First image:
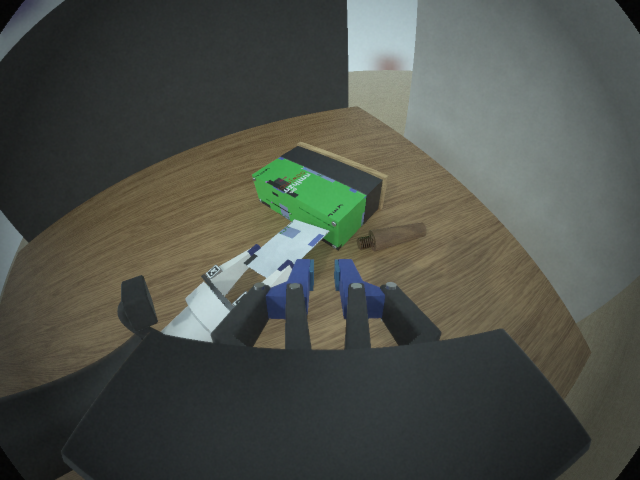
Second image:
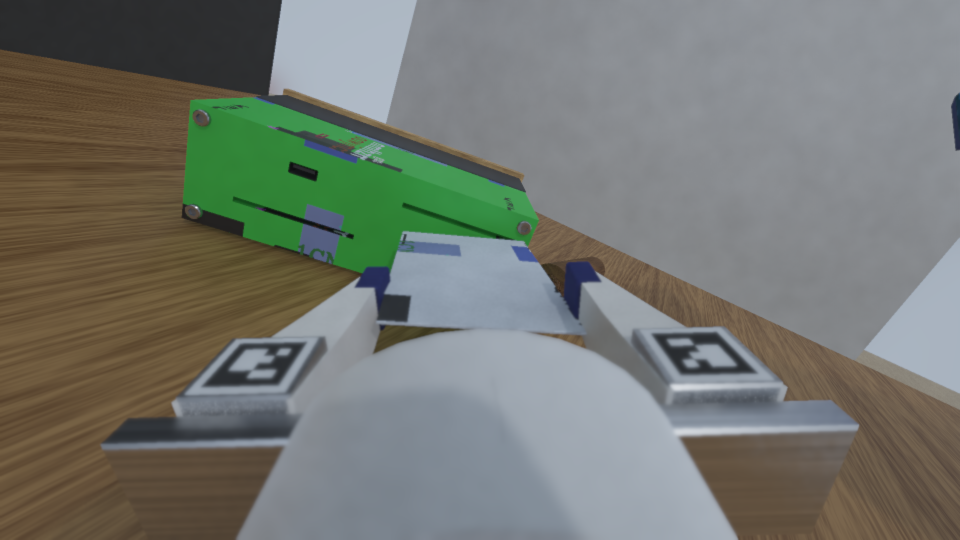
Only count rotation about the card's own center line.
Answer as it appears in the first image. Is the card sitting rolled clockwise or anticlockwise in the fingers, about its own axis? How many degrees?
8 degrees clockwise
